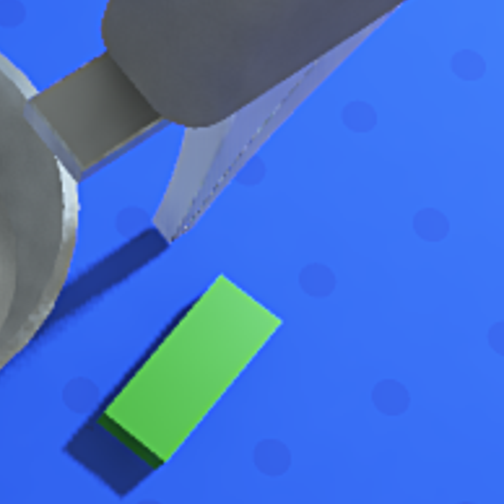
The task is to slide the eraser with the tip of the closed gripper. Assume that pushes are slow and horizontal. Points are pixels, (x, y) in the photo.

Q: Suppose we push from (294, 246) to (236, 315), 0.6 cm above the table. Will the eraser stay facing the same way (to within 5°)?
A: Yes
